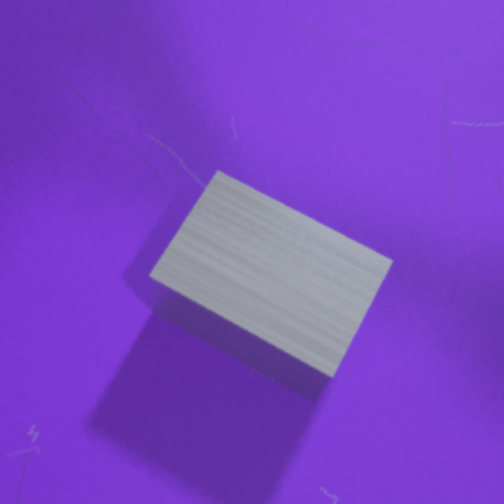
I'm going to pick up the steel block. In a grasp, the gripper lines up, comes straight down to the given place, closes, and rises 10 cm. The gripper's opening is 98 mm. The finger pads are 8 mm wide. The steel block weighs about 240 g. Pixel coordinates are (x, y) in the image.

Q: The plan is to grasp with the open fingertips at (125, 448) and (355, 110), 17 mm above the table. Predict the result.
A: It's held firmly, and lifts cleanly.
